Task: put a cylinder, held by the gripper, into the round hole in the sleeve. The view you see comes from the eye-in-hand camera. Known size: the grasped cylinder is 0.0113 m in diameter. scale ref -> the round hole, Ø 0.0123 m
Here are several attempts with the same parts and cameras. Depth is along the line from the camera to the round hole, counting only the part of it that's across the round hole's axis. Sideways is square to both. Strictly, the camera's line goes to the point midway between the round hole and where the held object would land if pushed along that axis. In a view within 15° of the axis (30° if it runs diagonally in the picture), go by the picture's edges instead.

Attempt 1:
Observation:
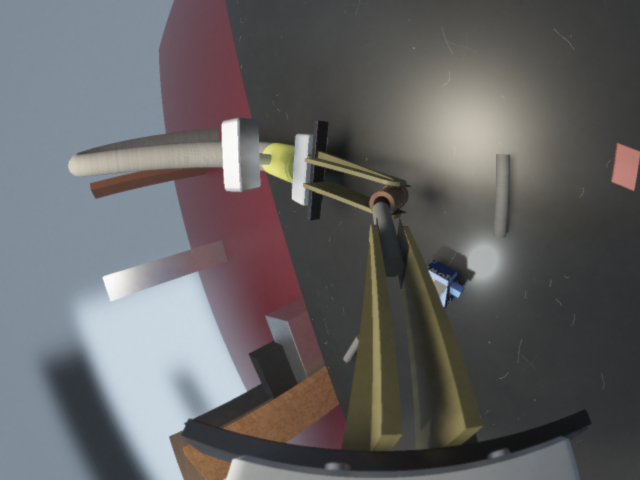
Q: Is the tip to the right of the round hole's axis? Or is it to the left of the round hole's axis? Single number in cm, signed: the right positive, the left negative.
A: 0.18
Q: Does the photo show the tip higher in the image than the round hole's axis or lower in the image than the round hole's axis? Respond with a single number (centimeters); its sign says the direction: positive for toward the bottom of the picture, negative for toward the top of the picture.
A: 0.19
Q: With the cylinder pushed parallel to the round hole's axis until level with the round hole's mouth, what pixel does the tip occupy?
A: (384, 207)
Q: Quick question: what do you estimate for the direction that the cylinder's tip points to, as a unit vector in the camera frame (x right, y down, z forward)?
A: [0.13, -0.48, 0.87]

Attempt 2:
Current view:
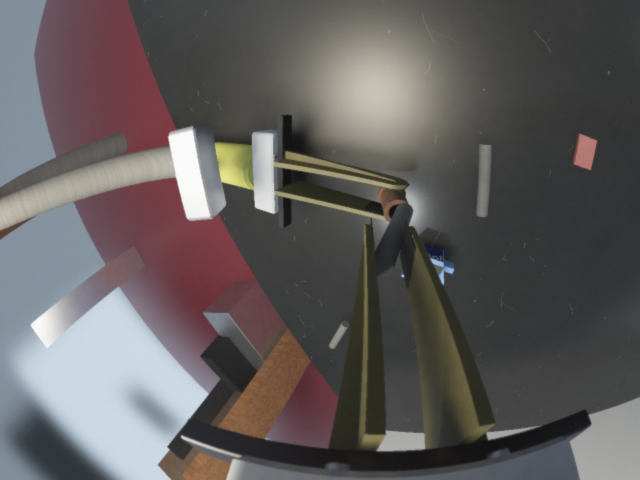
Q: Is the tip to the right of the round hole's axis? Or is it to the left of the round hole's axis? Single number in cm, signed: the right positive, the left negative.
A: 0.49
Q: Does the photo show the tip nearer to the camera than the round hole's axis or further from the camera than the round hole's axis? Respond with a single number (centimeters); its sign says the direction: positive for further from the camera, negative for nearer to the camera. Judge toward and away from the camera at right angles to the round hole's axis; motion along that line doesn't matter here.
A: -0.05
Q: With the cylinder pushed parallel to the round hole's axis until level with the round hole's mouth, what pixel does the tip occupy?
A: (404, 209)
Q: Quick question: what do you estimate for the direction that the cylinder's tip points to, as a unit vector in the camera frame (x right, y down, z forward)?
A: [0.43, -0.47, 0.77]

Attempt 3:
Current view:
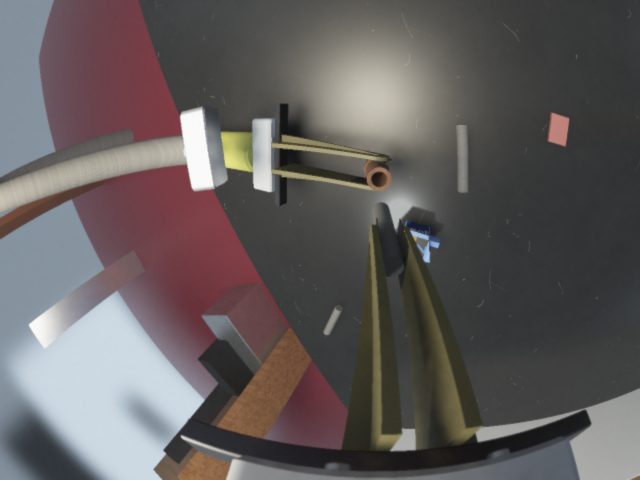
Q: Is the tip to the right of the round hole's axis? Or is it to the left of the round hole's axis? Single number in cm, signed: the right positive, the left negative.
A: -0.39
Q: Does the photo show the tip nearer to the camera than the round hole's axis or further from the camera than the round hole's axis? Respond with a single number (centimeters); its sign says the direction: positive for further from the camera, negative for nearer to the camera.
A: 1.17
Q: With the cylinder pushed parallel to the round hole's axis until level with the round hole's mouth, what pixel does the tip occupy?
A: (377, 195)
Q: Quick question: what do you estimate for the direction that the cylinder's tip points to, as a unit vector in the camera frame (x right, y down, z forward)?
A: [0.13, -0.48, 0.87]

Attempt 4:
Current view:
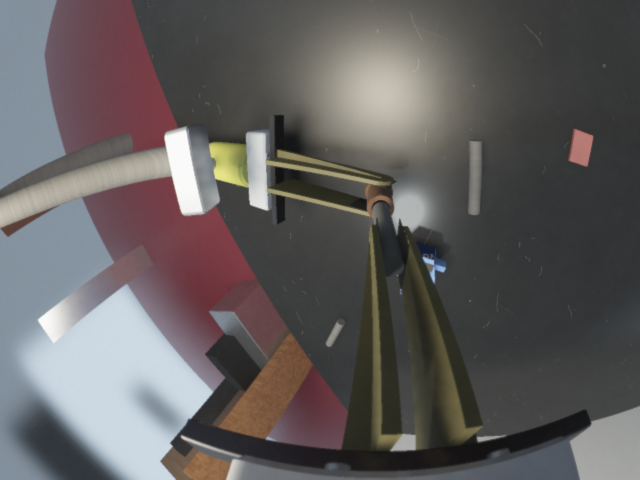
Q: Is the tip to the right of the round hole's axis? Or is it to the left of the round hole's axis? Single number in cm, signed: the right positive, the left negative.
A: 0.00
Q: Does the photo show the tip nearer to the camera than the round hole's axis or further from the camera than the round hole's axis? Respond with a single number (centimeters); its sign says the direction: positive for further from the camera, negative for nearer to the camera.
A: -0.01
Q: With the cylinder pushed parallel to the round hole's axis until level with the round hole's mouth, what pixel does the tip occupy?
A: (380, 208)
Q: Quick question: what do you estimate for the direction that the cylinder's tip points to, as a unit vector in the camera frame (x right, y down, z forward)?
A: [0.13, -0.48, 0.87]

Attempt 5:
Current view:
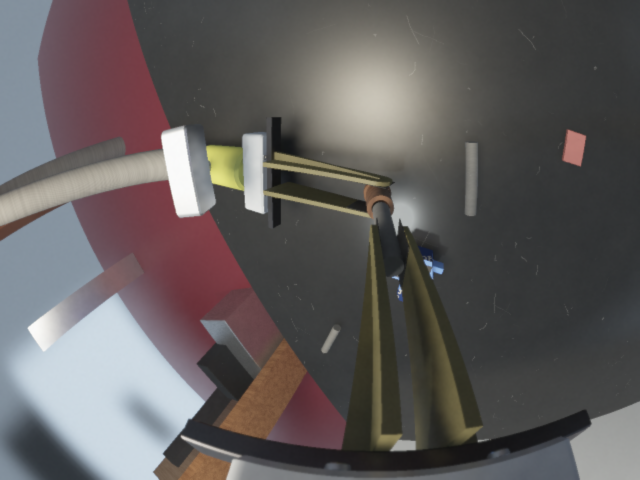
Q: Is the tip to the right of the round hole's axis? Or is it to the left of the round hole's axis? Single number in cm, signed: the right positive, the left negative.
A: 0.00
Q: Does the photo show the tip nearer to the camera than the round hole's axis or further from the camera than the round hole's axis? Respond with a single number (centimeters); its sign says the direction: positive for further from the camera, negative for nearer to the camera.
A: 0.00
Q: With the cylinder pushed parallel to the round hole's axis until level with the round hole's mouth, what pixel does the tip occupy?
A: (380, 208)
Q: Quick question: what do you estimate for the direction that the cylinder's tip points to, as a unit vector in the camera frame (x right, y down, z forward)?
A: [0.13, -0.48, 0.87]

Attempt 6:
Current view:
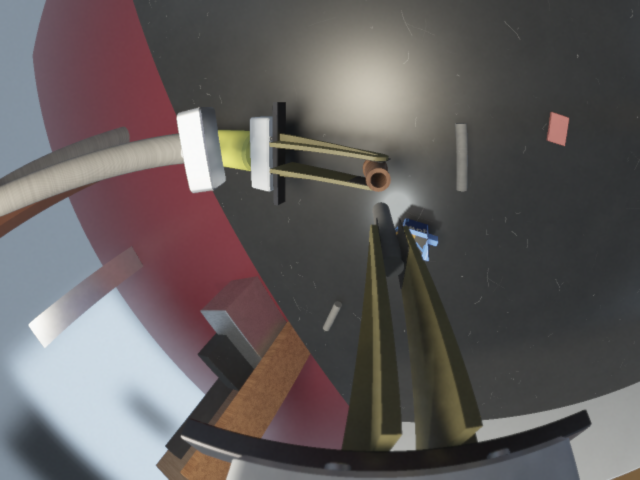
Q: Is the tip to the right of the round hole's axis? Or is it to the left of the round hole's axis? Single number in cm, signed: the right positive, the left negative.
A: -0.34
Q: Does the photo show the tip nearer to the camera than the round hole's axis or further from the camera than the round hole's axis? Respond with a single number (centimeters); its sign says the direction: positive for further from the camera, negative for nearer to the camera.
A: 1.05
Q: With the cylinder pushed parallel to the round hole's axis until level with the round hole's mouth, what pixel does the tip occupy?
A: (377, 194)
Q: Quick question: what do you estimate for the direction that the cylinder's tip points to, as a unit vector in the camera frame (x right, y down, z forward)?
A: [0.13, -0.48, 0.87]
